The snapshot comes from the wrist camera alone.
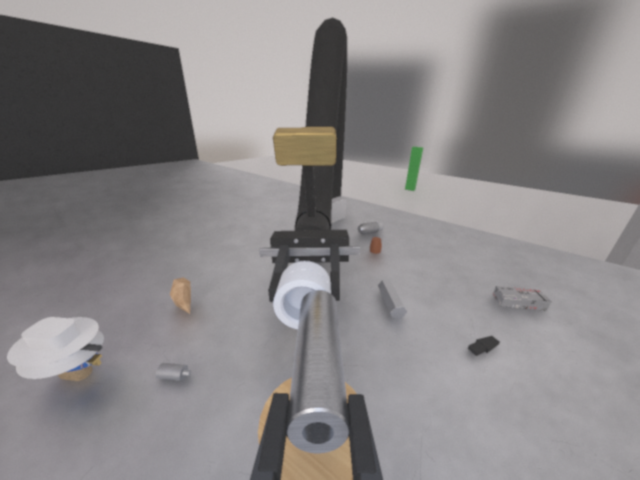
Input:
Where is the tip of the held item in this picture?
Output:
(318, 305)
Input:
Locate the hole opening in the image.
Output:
(302, 305)
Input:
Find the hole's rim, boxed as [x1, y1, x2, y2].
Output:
[282, 288, 322, 322]
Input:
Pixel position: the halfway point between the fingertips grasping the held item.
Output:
(318, 403)
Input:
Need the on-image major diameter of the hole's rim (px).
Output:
40 px
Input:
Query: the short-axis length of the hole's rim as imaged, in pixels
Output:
34 px
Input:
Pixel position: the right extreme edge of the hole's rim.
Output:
(322, 307)
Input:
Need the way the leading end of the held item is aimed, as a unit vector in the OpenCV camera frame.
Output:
[-0.01, -0.34, 0.94]
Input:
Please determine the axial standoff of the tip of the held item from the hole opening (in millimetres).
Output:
2.7 mm
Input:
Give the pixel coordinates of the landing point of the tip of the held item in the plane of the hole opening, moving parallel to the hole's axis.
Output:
(318, 303)
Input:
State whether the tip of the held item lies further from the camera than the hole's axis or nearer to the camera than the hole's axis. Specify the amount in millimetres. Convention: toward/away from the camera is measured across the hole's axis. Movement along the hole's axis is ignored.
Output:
nearer, 3.4 mm
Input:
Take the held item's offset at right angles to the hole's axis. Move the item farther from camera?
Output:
Yes
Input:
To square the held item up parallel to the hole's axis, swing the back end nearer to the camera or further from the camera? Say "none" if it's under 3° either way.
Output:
none
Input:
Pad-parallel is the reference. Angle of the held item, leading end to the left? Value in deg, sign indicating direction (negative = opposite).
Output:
0.8
